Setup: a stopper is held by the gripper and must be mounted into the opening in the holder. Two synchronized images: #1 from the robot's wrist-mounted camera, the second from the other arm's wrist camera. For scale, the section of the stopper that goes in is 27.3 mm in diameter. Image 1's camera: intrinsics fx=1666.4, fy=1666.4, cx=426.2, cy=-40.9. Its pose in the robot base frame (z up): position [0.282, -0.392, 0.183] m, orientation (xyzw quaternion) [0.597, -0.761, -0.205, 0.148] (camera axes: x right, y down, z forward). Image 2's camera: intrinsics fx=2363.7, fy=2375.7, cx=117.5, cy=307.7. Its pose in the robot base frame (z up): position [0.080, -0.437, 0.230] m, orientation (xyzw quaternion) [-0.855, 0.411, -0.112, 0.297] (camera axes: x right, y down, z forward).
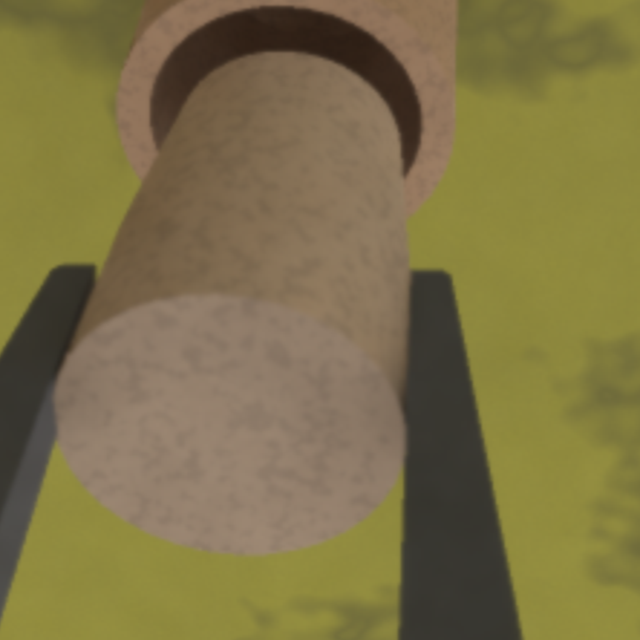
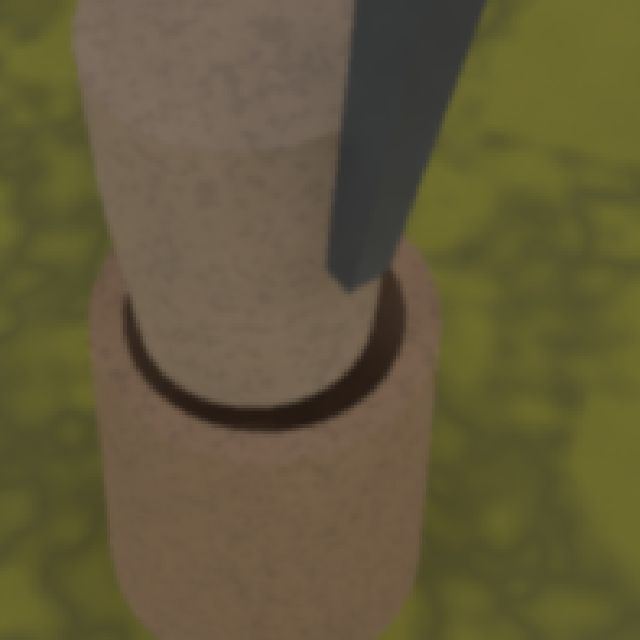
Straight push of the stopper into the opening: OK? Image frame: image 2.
Not yet. Shift the stopper 0.8 mm to the right and 1.2 mm away from the viewer. Then guide it straight in.
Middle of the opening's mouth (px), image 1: (285,122)
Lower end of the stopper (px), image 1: (289,145)
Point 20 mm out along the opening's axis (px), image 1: (265,247)
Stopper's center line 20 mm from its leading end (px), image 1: (261,274)
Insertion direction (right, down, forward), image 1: [0.02, -0.49, 0.87]
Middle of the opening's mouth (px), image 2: (263,314)
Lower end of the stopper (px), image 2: (255,312)
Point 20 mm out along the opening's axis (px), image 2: (263,184)
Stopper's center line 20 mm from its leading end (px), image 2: (248,176)
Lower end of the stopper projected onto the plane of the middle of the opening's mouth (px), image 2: (255,324)
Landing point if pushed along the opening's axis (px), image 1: (290,134)
